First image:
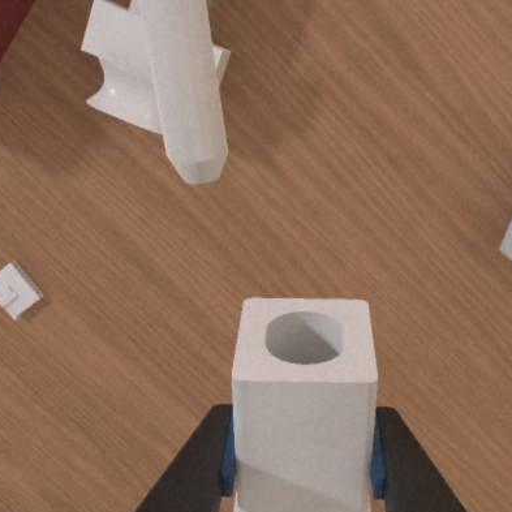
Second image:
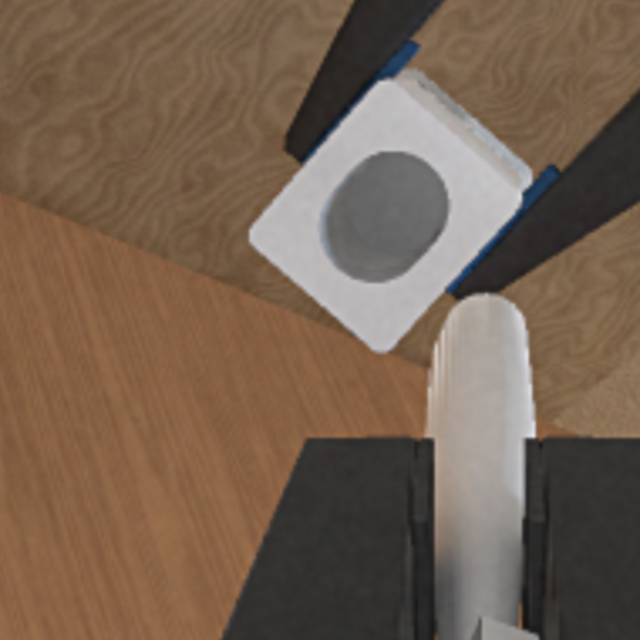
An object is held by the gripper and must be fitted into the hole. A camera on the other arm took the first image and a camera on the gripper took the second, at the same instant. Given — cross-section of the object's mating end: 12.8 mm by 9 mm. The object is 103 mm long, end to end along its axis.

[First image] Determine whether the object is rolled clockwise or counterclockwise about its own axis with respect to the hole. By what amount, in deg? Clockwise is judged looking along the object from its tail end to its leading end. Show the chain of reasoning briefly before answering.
Across its leading end, its midline runs from (184, 180) to (217, 174)
Matched to the hole, that would run from (184, 179) to (217, 176)
So it's rolled about 20° counterclockwise
Answer: 20° counterclockwise

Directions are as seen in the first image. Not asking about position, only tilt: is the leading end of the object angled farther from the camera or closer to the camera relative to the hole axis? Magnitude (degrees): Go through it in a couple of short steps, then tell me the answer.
Leading end at (201, 177)
20 mm back along its center line: (179, 46)
If it were straight, that would be at (193, 47)
The difference has a component of 2.5 px farther from the camera
At about 1.37 px/mm, that's 2.5 / 1.37 = 1.8 mm
Its tail end leans asin(1.8 / 20) = 5° that way, so its leading end points closer to the camera
Answer: 5° closer

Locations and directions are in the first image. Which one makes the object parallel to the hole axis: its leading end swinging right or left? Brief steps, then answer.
Leading end at (201, 177)
20 mm back along its center line: (179, 46)
If it were straight, that would be at (193, 47)
The difference has a component of 14.9 px left
At about 6.83 px/mm, that's 14.9 / 6.83 = 2.2 mm
Its tail end leans asin(2.2 / 20) = 6° that way, so its leading end points right
Answer: Left

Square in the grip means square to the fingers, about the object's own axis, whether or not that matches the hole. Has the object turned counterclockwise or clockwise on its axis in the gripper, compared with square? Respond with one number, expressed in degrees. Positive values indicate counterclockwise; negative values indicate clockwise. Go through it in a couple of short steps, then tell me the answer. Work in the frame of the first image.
Across its leading end, its midline runs from (184, 180) to (217, 174)
Square in the fingers, that would run from (186, 181) to (214, 173)
So it's rolled about 22° clockwise
Answer: -22
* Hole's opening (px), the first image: (305, 336)
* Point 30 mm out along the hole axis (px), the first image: (307, 177)
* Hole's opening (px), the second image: (383, 217)
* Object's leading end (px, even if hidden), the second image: (478, 337)
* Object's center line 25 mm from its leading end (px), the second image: (478, 415)
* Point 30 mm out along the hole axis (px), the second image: (359, 241)
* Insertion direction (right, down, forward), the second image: [0.03, -0.34, 0.94]
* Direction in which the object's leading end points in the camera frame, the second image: [0.00, -0.47, 0.88]
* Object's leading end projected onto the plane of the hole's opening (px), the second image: (485, 299)
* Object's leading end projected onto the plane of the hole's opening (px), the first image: (210, 337)

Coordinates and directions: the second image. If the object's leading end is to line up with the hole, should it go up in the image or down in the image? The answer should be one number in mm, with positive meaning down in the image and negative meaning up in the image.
-10.9
